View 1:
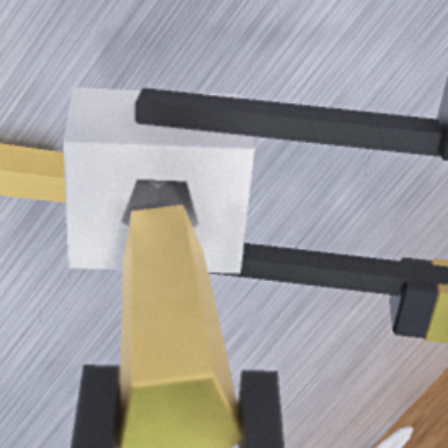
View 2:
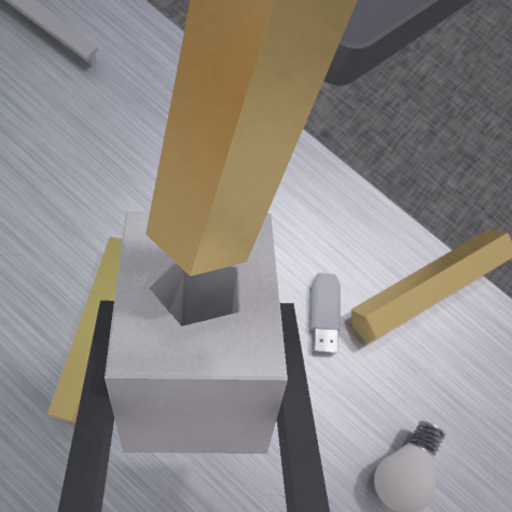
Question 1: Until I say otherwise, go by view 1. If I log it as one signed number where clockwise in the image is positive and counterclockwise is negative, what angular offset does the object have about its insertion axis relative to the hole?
-9°
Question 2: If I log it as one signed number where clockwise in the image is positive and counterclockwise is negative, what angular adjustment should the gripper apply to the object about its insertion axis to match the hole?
9°
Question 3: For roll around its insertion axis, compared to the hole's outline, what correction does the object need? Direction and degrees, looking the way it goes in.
Clockwise 9°
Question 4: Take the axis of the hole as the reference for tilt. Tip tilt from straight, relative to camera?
11° away from the camera.
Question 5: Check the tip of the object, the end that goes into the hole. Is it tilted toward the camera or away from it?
Away from it
